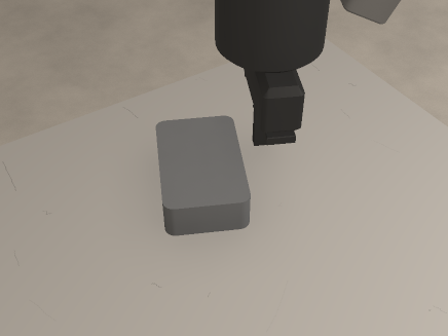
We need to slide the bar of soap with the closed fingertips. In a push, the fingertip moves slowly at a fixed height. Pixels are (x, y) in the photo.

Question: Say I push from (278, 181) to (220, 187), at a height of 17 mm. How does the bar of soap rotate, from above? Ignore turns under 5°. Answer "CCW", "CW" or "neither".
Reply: CW
